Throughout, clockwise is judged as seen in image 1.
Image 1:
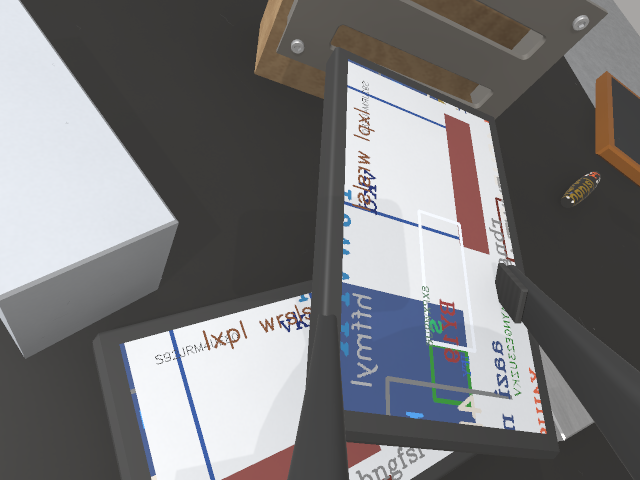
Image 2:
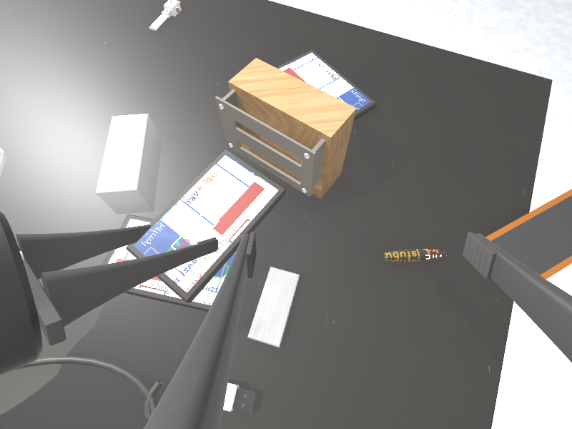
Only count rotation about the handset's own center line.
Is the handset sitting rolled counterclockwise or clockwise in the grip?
clockwise
